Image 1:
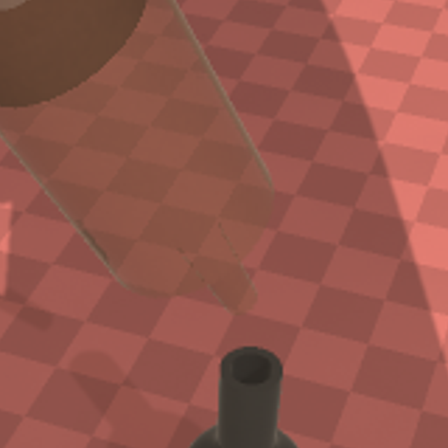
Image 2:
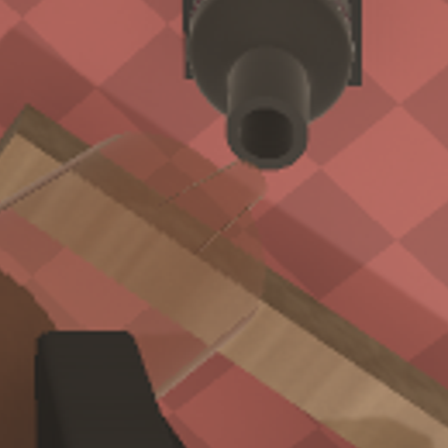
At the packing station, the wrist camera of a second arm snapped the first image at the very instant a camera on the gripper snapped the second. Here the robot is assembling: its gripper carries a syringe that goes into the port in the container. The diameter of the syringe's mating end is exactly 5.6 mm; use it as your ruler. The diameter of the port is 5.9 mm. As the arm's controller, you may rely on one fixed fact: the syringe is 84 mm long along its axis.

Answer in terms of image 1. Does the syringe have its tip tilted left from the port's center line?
no
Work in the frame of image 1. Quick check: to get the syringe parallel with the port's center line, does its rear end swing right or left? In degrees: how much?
24 deg right
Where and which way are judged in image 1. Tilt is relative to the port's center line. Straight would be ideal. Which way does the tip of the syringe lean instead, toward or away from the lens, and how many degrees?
Away from the lens, 12°
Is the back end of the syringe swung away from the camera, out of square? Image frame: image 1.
No
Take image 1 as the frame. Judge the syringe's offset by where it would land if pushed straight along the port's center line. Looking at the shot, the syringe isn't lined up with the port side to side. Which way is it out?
Left
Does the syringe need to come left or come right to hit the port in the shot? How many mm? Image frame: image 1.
Right, 2 mm
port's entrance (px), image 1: (251,368)
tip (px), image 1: (241,300)
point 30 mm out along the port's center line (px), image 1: (264,178)
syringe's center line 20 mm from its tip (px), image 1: (171,196)
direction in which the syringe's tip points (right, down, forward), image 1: [0.43, 0.44, 0.79]
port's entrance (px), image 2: (266,133)
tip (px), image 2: (246,180)
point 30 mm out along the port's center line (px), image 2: (262,276)
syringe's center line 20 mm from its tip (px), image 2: (139,255)
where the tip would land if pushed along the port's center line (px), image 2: (249,128)
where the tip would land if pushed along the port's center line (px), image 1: (237,370)
